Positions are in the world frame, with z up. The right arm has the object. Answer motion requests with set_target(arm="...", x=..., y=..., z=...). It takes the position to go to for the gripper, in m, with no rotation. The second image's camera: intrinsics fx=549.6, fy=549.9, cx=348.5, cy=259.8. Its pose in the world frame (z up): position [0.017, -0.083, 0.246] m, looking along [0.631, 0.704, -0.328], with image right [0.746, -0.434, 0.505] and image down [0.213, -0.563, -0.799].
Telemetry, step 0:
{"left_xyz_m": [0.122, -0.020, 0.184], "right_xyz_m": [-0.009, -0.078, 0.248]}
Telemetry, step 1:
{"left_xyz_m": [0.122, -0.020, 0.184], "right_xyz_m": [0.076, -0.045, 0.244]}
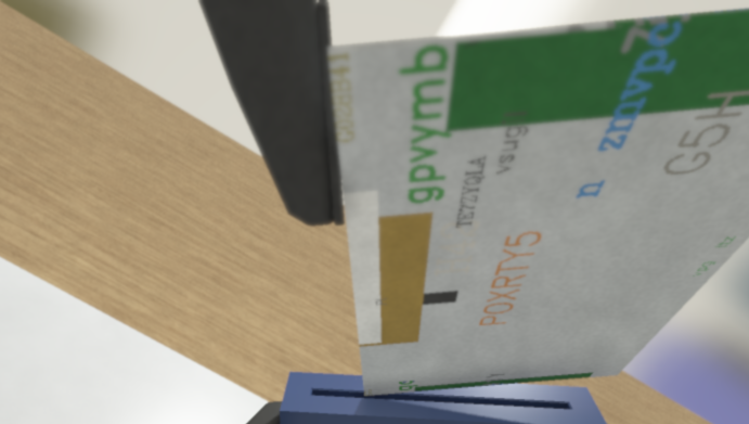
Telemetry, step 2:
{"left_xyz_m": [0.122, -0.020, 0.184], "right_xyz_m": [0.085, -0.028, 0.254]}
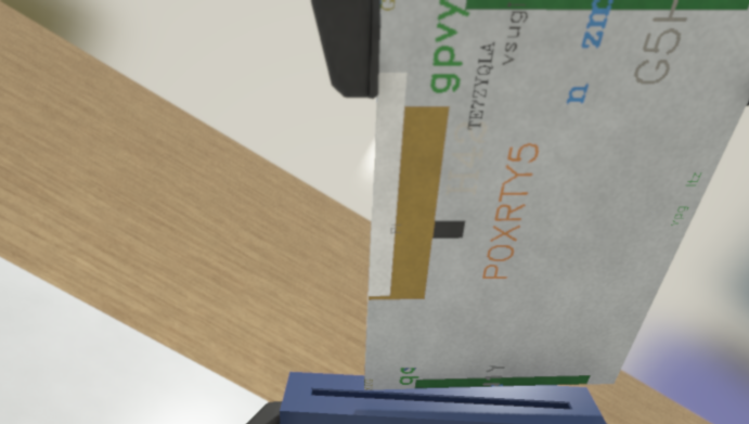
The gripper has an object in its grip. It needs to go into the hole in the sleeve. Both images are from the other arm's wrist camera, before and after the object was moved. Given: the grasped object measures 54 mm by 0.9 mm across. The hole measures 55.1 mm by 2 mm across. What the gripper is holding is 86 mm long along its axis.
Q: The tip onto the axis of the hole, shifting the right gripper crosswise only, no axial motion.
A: set_target(arm="right", x=0.076, y=-0.024, z=0.249)
